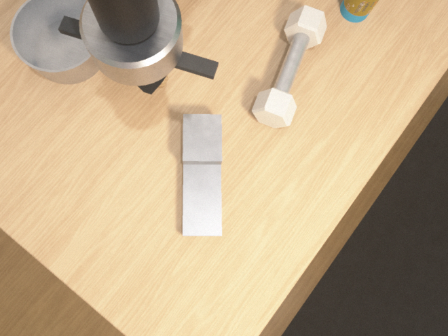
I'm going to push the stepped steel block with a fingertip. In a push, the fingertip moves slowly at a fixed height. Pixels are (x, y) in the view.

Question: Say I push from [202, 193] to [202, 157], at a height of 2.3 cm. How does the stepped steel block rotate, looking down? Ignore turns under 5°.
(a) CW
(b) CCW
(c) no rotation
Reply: c
